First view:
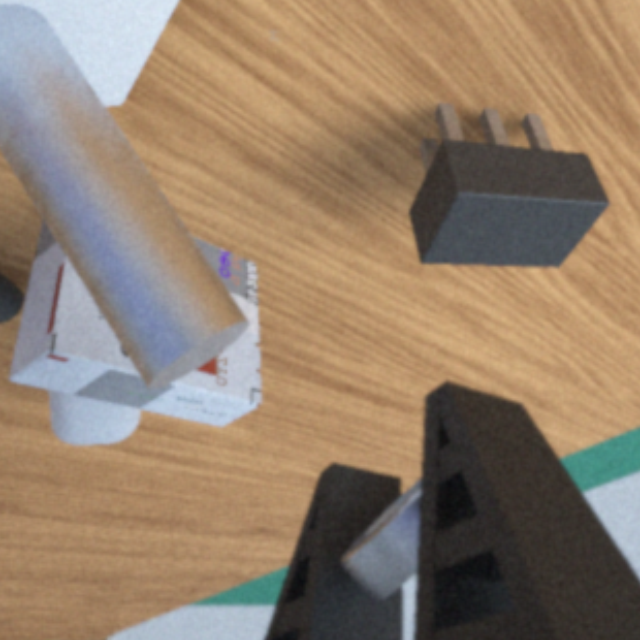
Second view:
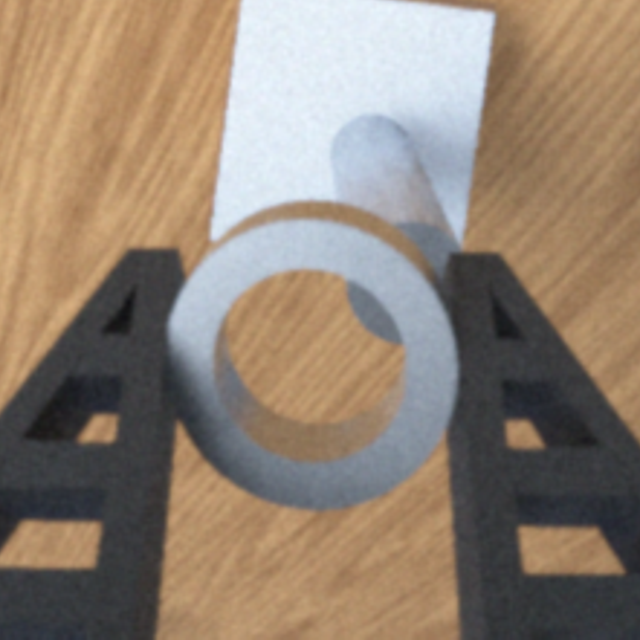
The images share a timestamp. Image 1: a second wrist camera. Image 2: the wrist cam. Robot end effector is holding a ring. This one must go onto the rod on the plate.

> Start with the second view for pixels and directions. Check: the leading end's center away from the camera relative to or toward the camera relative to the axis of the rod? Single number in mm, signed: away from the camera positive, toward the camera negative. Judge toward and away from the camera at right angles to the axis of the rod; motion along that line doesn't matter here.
-10.0
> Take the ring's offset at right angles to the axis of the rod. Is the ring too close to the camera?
Yes.
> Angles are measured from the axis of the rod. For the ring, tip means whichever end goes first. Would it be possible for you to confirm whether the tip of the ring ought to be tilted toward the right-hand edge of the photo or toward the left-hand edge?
It ought to be tilted toward the left-hand edge.
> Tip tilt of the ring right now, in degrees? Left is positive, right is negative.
-7°
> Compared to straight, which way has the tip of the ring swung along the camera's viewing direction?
Away from the camera
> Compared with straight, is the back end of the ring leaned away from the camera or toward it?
Toward the camera
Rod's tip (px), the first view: (201,355)
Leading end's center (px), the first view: (414,487)
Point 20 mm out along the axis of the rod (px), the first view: (282,481)
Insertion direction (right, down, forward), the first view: [-0.59, -0.78, 0.18]
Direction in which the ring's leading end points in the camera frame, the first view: [-0.66, -0.71, 0.25]
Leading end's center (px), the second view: (316,333)
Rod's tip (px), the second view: (408,283)
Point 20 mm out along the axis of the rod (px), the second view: (432,364)
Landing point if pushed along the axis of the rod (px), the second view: (311,217)
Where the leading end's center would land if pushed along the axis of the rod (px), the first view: (280,291)
